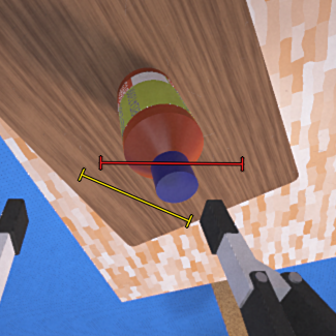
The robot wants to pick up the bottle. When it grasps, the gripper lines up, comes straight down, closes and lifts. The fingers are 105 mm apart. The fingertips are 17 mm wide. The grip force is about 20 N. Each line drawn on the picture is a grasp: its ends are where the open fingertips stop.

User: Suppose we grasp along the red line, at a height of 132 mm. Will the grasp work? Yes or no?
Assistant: Yes
